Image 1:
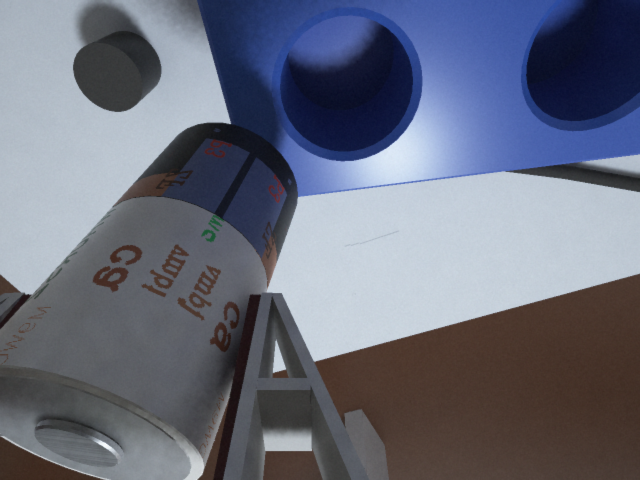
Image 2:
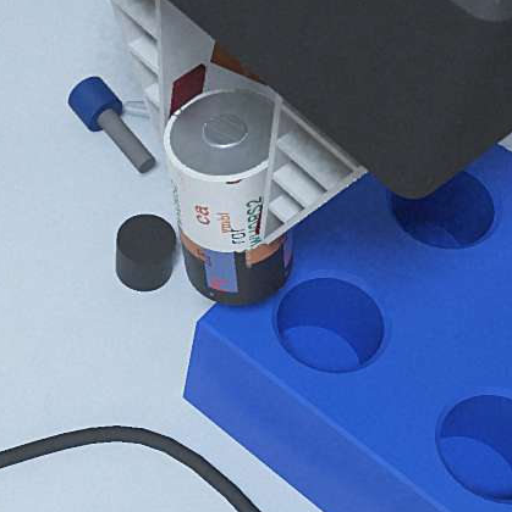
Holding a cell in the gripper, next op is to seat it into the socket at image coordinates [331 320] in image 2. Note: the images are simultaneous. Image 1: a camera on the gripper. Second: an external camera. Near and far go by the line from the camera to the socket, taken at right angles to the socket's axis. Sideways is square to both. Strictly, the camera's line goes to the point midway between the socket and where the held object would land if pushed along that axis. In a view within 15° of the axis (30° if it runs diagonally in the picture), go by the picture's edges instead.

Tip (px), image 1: [231, 185]
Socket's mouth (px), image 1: [346, 92]
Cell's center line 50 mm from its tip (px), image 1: [125, 366]
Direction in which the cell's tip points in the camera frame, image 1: [0.17, -0.65, 0.74]
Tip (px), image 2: [238, 261]
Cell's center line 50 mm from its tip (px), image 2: [227, 159]
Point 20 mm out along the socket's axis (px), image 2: [344, 289]
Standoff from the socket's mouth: 17.9 mm
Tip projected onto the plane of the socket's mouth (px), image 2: [232, 289]
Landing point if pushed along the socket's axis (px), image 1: [242, 154]
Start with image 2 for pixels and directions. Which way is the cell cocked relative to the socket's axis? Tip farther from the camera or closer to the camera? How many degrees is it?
Closer, 1°
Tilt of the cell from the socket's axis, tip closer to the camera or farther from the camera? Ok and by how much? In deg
Closer, 1°
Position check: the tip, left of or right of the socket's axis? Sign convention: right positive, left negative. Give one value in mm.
-32.8
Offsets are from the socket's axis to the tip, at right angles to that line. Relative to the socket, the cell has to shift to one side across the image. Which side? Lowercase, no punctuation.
right
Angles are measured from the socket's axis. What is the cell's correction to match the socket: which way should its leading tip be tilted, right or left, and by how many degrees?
Left, 11 degrees
